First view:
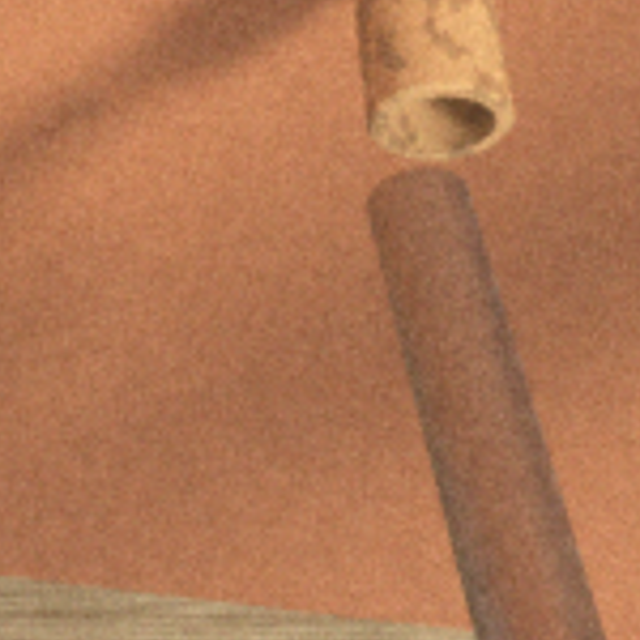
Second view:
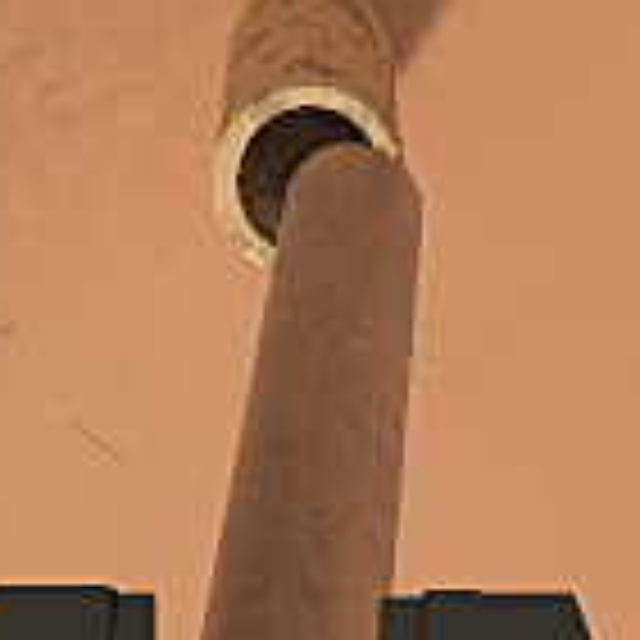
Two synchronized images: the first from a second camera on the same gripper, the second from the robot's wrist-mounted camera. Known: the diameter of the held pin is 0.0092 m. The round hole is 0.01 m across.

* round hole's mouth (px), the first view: (440, 125)
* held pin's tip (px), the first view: (417, 199)
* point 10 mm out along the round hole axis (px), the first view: (454, 225)
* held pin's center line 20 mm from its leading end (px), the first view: (473, 402)
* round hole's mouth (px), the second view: (309, 180)
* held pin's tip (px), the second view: (353, 211)
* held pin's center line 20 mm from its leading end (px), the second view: (329, 386)
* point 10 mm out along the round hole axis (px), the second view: (309, 234)
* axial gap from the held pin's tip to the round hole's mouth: 7.4 mm
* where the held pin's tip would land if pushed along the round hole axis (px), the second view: (351, 173)
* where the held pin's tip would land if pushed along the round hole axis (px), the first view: (407, 126)

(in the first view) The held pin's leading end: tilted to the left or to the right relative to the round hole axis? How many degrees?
7° left

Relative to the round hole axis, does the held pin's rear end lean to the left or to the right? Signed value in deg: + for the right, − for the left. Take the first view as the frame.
7

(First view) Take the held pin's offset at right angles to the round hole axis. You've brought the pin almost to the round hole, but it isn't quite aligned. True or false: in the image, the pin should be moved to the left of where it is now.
False

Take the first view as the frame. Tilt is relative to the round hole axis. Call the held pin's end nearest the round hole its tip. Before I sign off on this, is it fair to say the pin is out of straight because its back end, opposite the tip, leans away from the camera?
No

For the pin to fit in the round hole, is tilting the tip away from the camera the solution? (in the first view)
No
